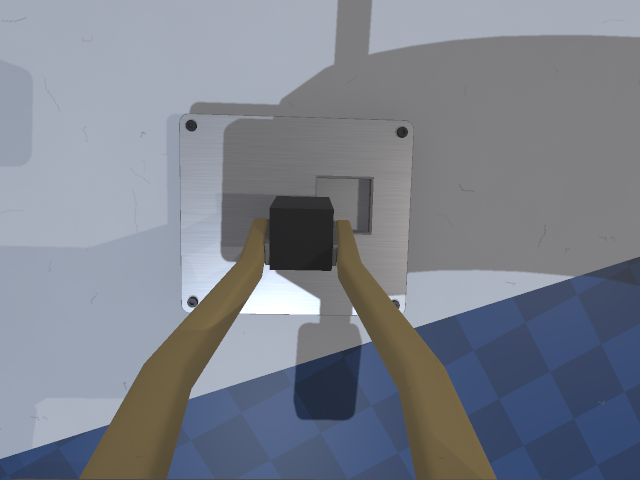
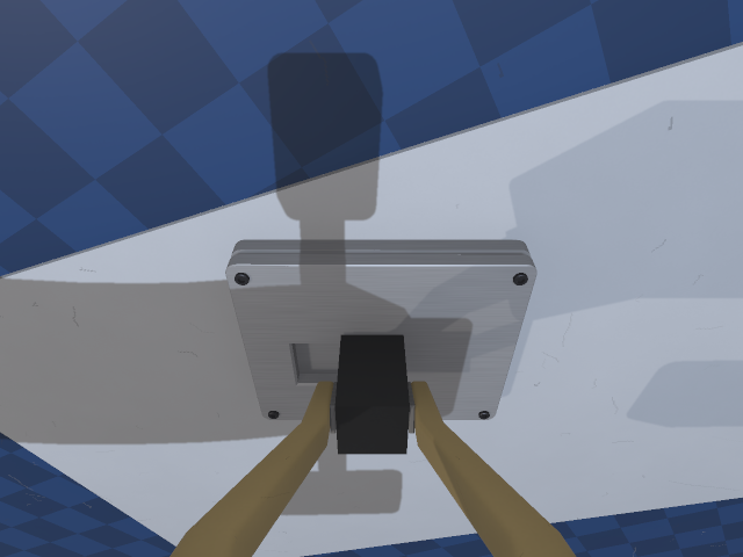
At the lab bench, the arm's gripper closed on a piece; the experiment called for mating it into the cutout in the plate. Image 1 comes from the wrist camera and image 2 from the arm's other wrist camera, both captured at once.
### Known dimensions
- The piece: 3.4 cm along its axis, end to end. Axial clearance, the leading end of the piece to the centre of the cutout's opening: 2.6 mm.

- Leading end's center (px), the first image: (302, 222)
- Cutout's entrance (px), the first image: (343, 205)
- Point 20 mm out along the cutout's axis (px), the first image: (348, 206)
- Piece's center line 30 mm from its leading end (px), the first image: (301, 237)
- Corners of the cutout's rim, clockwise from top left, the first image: (317, 177), (371, 178), (369, 232), (316, 231)
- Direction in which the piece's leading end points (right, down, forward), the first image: [-0.03, -0.23, 0.97]
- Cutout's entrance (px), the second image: (325, 365)
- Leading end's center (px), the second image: (372, 357)
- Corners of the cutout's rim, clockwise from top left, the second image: (291, 345), (355, 345), (357, 384), (297, 384)
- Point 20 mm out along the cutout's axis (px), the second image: (321, 408)
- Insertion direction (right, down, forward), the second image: [0.00, -0.65, 0.76]
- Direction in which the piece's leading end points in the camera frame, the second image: [0.00, -0.55, 0.84]
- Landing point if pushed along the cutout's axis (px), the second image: (372, 352)
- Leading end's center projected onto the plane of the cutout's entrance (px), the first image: (302, 221)
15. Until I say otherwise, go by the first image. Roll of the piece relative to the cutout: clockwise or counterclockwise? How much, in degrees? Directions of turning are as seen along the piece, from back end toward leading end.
0°
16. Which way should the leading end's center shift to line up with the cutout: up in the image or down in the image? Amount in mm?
Up, 7.5 mm
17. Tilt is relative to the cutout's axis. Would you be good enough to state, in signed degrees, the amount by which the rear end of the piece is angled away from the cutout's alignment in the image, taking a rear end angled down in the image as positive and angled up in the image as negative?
+7°
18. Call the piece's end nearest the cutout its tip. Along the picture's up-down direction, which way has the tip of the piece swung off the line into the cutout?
Upward
